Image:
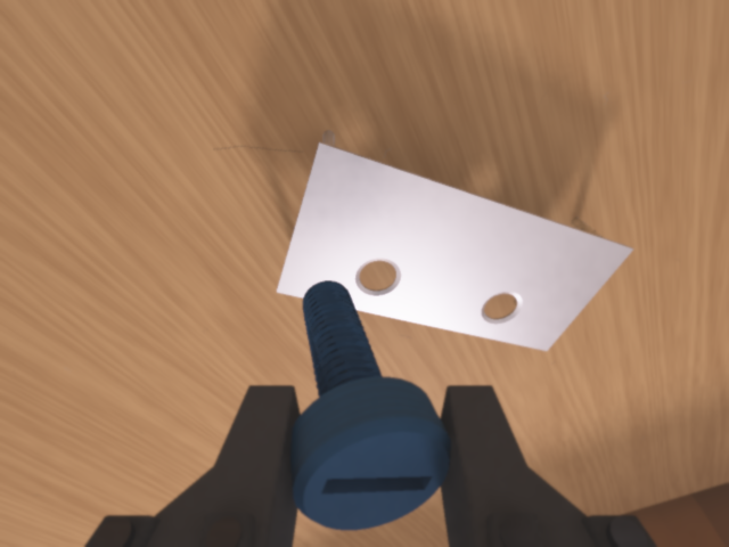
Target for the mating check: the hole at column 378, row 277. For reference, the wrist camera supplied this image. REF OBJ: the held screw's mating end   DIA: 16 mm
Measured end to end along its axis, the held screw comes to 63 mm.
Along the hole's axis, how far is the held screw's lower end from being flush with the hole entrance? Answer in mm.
42.9 mm
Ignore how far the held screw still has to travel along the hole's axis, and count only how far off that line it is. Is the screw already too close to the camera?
Yes
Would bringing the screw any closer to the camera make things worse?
Yes
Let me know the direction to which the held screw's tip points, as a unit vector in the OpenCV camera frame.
[-0.25, -0.47, 0.85]
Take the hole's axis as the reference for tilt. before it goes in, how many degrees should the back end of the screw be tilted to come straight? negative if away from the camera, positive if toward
-5°
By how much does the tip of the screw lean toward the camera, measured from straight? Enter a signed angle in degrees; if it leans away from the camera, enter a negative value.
-5°
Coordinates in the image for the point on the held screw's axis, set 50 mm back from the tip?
[362, 427]
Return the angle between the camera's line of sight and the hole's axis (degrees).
36 degrees
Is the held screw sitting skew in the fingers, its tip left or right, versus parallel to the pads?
left
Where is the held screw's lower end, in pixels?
[326, 300]
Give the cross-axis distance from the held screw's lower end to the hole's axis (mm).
31.9 mm
